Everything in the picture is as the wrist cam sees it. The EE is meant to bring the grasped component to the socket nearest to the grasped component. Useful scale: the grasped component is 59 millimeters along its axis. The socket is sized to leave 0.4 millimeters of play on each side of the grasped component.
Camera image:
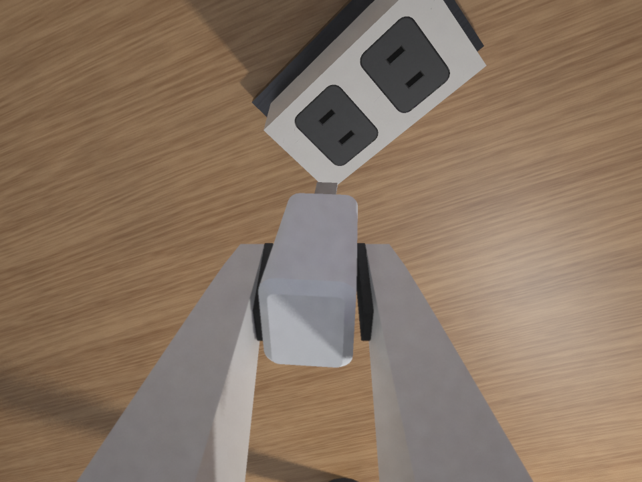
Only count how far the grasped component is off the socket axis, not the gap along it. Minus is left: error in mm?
-5 mm
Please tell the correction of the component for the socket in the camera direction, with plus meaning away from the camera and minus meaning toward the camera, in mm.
+1 mm
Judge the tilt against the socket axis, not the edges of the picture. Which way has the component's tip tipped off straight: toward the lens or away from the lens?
Away from the lens, by 6°.
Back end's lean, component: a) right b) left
b
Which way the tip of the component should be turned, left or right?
It should be turned to the left.
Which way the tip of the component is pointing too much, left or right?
It points too much to the right.
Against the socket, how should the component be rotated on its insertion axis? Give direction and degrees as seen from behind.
Anticlockwise 43°
